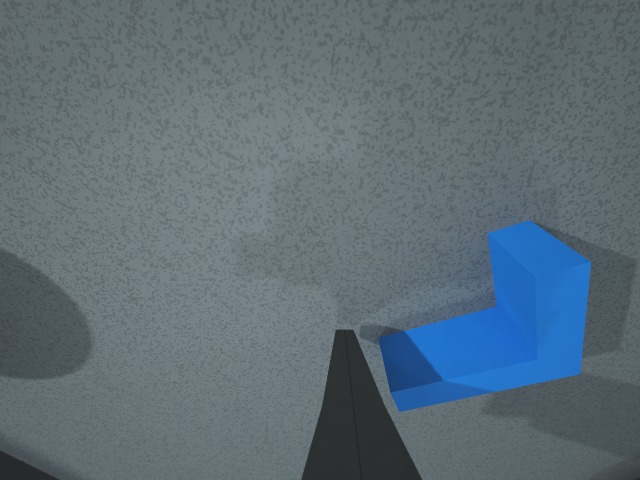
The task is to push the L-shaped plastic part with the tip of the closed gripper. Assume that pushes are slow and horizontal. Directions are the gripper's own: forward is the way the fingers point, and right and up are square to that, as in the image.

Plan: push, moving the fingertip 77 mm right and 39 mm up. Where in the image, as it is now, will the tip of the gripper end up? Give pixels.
[534, 267]

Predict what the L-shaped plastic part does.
It slides, and turns clockwise by about 20° (seen from above).
